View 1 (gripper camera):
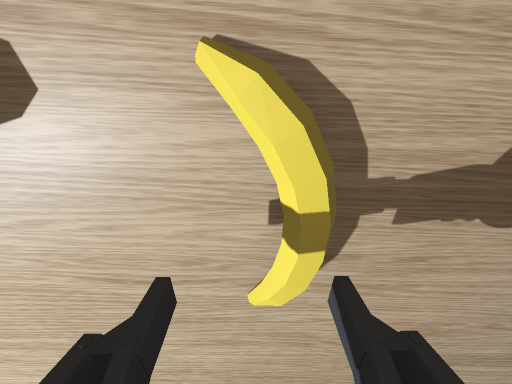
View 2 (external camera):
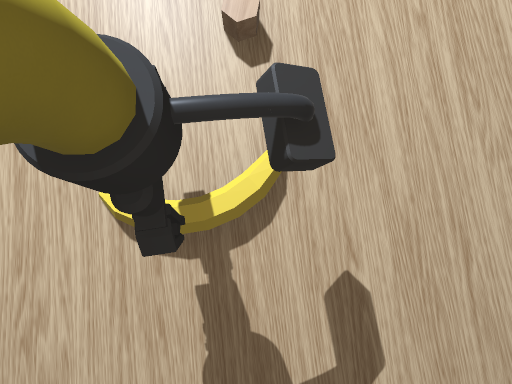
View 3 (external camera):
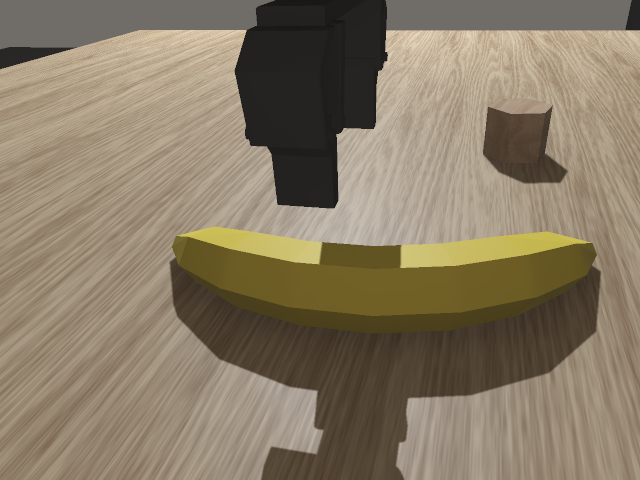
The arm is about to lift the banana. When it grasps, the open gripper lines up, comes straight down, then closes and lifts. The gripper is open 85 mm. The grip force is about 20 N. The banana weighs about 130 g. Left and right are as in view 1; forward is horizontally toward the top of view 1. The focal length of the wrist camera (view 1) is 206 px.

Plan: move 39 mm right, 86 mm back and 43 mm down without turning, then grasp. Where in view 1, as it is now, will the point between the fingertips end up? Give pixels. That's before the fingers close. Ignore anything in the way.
(295, 309)

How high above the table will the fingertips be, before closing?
13 mm

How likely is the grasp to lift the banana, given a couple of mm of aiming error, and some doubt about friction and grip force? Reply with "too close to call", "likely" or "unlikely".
unlikely

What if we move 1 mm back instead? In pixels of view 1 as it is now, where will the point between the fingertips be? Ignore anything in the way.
(252, 291)

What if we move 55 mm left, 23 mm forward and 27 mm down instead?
(161, 225)

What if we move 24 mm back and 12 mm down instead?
(253, 298)

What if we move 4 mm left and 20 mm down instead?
(246, 262)

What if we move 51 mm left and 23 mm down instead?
(173, 259)

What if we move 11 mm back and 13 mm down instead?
(252, 282)

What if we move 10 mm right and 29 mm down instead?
(268, 250)
